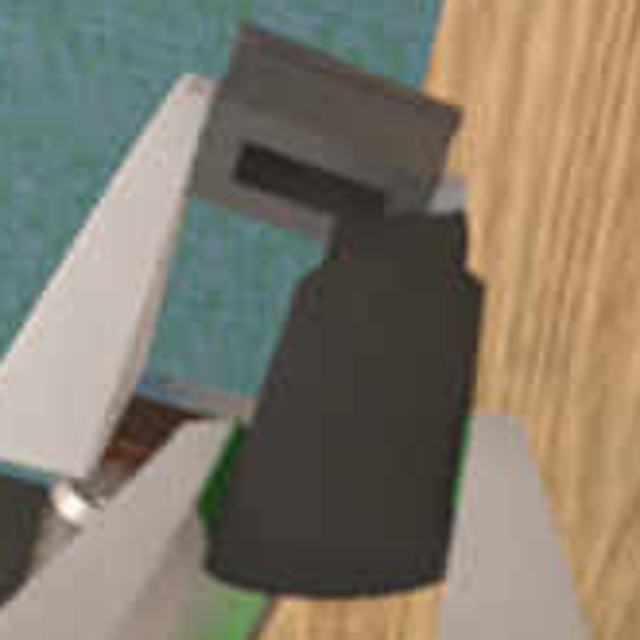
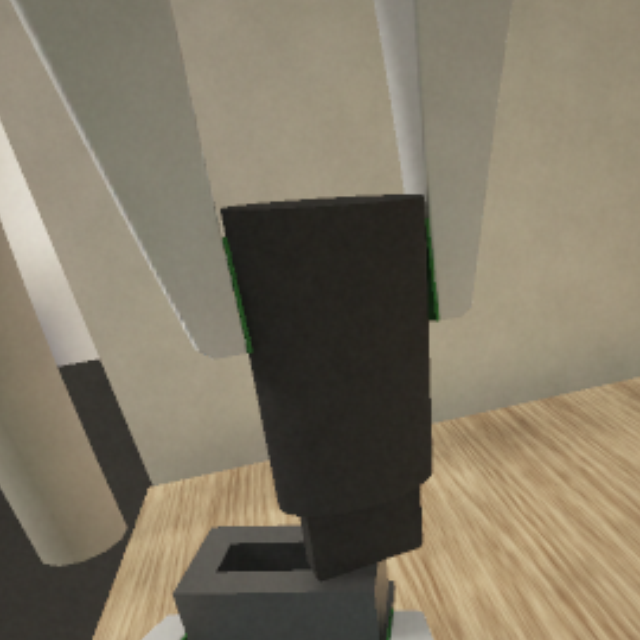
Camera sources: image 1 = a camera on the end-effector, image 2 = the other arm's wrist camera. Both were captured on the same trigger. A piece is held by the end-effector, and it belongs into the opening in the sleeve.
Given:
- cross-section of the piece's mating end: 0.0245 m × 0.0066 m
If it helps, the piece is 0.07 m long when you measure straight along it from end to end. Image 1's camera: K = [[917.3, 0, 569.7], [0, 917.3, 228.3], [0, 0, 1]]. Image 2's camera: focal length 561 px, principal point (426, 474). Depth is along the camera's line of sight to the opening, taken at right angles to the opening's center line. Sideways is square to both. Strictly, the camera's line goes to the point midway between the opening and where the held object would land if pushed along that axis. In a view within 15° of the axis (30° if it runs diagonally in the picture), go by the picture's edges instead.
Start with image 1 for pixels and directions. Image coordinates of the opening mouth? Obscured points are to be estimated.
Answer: (312, 187)
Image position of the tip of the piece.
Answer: (405, 225)
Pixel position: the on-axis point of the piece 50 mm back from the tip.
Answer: (357, 439)
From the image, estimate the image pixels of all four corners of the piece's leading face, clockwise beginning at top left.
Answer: (340, 214), (465, 210), (468, 236), (346, 240)
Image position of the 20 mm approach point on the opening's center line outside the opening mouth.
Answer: (286, 259)
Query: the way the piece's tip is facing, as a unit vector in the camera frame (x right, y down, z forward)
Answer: [0.00, -0.63, 0.78]
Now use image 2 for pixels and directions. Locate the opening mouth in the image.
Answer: (286, 556)
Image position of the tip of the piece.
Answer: (366, 556)
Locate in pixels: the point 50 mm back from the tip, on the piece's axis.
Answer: (342, 330)
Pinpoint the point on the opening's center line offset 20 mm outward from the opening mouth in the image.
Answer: (270, 478)
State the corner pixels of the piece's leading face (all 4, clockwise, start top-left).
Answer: (311, 565), (408, 533), (420, 547), (320, 582)
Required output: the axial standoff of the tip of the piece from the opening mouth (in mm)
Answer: 0.1 mm
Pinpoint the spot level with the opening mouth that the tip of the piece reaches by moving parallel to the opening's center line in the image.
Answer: (366, 556)
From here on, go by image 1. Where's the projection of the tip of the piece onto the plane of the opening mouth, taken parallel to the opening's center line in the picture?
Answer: (405, 224)
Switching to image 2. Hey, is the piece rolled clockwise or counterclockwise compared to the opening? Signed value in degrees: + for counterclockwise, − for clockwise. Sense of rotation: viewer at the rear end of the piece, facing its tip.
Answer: 28
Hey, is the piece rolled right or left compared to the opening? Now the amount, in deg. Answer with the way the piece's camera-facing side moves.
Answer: right, 28 deg
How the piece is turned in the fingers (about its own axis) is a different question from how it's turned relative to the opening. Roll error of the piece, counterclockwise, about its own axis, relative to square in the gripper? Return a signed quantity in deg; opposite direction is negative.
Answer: 0
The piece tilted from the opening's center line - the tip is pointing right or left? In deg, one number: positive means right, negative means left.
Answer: 0
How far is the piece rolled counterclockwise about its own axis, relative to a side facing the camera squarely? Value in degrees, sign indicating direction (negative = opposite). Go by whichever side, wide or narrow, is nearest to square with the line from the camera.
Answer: 18
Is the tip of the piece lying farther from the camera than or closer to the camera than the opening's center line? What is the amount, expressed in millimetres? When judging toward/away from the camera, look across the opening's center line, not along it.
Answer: closer, 5.3 mm
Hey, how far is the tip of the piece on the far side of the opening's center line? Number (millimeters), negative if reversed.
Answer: -5.3
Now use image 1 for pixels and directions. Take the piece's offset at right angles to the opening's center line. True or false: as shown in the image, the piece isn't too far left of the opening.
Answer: True
